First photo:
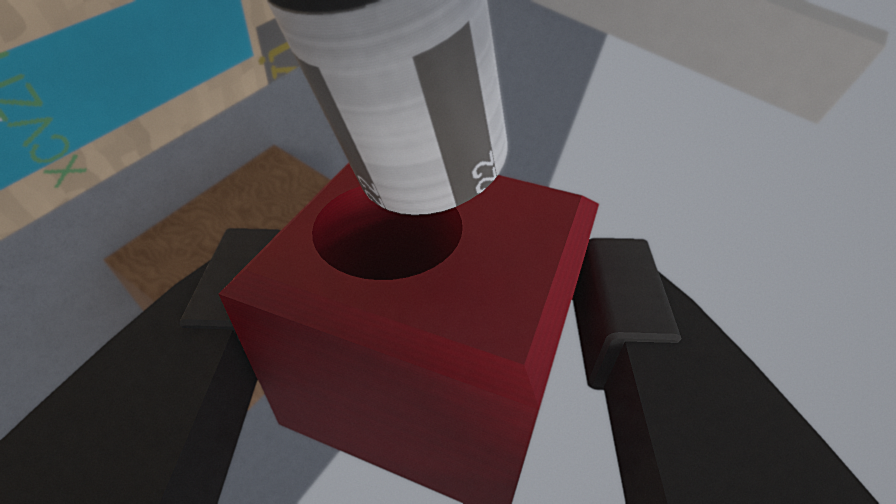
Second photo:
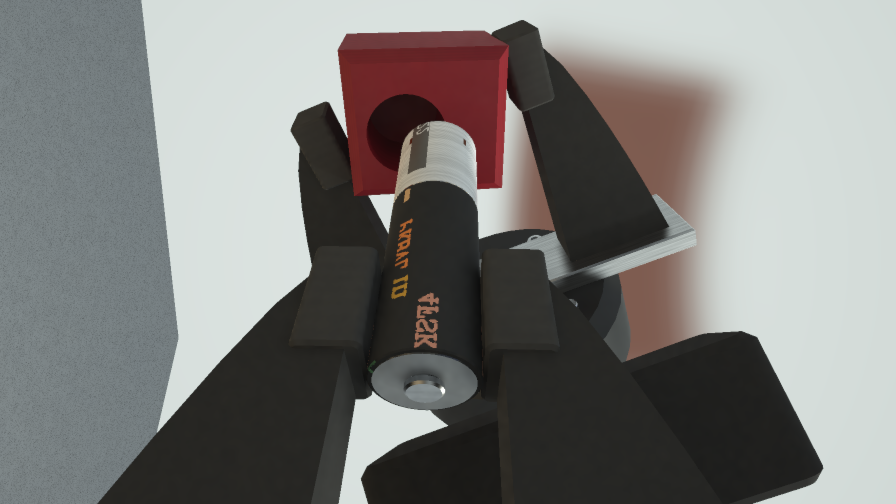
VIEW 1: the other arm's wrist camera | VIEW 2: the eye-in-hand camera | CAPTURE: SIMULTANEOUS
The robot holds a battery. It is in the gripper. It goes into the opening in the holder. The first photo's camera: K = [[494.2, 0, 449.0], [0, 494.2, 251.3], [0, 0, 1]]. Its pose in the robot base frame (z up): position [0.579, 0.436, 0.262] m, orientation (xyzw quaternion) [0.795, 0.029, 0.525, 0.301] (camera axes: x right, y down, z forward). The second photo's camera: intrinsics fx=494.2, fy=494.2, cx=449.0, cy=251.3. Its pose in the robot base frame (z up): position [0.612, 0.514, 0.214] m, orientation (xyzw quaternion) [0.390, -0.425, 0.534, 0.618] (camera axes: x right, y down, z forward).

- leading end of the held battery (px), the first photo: (431, 157)
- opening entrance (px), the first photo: (388, 225)
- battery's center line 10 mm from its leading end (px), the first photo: (402, 65)
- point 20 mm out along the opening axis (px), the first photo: (372, 47)
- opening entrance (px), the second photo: (406, 135)
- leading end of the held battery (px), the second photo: (438, 153)
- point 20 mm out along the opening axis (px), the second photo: (411, 168)
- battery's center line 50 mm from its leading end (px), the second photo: (424, 383)
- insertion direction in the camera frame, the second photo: [-0.12, -0.49, 0.86]
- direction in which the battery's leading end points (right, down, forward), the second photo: [0.02, -0.70, 0.71]
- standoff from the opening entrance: 10.8 mm
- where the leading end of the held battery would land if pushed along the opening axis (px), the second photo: (433, 136)
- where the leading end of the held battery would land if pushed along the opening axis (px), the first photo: (432, 242)
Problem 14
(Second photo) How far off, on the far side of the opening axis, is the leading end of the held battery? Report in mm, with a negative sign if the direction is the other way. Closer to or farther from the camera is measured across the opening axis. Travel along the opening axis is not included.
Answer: 1.6
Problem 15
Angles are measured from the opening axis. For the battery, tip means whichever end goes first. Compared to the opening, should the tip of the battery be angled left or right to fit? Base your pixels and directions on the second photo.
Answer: Left.
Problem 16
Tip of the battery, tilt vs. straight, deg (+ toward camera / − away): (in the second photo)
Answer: 13°
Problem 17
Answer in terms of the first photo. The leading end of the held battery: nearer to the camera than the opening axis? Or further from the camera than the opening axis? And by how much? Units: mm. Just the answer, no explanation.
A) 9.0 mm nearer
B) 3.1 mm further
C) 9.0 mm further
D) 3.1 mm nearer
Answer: D
